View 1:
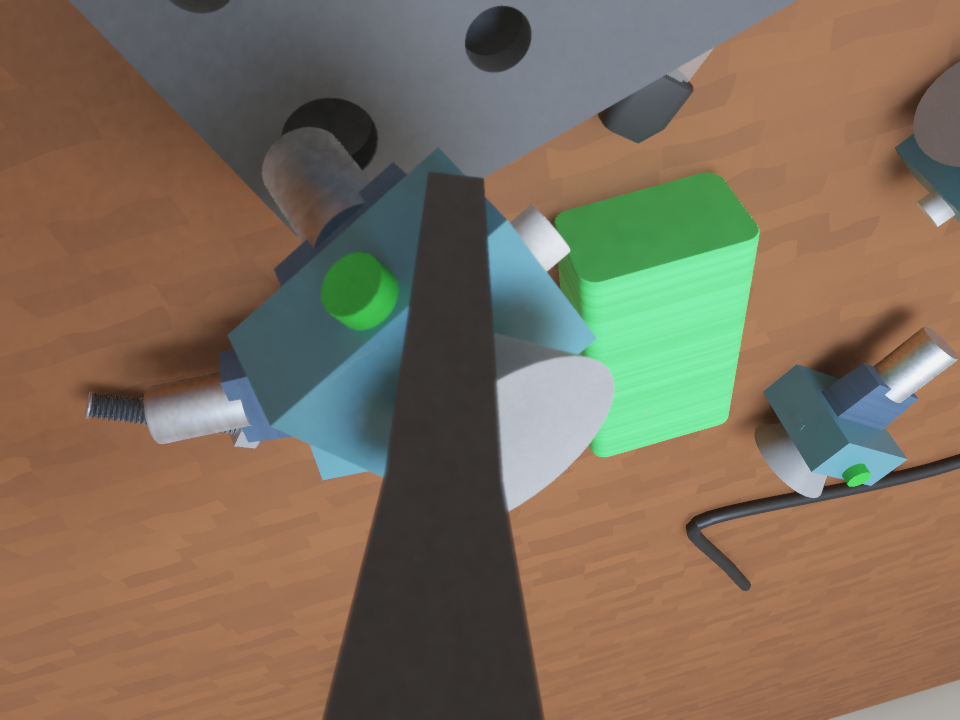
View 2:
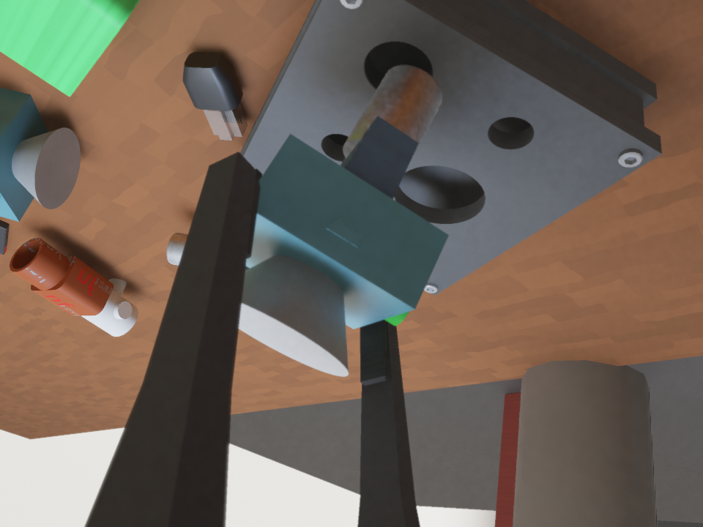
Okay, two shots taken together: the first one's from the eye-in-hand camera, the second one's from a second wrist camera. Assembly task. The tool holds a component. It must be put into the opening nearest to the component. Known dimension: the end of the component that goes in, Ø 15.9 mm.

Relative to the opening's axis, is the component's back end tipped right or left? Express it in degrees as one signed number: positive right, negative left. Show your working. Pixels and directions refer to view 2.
Tip at [414, 87]
50 mm back along its center line: [322, 251]
If it were straight, that would be at [377, 251]
The difference has a component of 55.1 px left
At about 4.61 px/mm, that's 55.1 / 4.61 = 12.0 mm
Its back end leans asin(12.0 / 50) = 14° that way, so its tip points right
=> -14
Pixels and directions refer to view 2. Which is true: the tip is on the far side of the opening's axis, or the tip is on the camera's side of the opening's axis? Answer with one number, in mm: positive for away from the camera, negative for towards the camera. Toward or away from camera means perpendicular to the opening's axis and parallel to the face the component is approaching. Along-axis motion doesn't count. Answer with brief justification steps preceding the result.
View 2: tip at [414, 87], opening at [398, 71]
View 1: tip at [302, 164], opening at [330, 141]
Let g be the gap along the axis, d the offset away from view 2's camera, and s the offset to the right in view 2
s ≈ 5.1 mm
In view 2 it looks 2.9 mm out along the axis: 0.65 g + 0.76 d - 0.02 s = 2.9
In view 1 it looks 3.2 mm out along the axis: 0.54 g - 0.59 d - 0.6 s = 3.2
Solving: g = 8.2 mm, d = -3.1 mm
=> -3.1
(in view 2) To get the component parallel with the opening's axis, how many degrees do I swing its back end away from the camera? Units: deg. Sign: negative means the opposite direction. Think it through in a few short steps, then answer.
If it were straight, the component would be seen about 42° from end-on
It's seen about 53° from end-on
Its back end leans 53 - 42 = 11° away from the camera, so its tip points towards the camera
=> -11
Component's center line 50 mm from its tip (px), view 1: [430, 344]
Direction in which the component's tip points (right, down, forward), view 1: [-0.51, -0.68, 0.54]
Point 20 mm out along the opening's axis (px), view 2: [384, 125]
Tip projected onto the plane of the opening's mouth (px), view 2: [419, 66]
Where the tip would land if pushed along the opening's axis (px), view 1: [298, 139]
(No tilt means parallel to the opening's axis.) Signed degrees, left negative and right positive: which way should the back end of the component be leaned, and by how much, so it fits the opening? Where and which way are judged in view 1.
-17°
